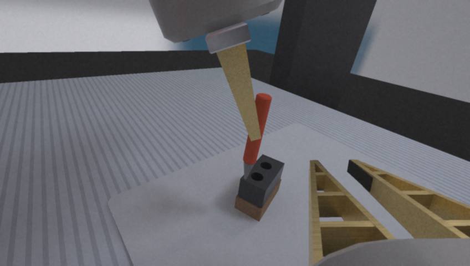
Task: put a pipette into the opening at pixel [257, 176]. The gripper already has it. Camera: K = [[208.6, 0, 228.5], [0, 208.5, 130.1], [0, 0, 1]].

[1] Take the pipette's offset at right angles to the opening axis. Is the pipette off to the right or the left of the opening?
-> It's off to the left.
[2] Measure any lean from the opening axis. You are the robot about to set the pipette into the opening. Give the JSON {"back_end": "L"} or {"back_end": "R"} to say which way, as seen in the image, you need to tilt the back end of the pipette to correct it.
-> {"back_end": "L"}
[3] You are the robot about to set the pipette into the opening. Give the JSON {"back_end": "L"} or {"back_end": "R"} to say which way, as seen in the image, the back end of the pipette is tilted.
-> {"back_end": "R"}
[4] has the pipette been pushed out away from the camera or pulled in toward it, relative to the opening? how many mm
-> pulled in toward the camera, 13.7 mm
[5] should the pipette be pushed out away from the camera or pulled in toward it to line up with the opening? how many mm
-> pushed out away from the camera, 13.7 mm
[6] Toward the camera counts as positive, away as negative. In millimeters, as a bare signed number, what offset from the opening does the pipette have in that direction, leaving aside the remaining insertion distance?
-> 13.7
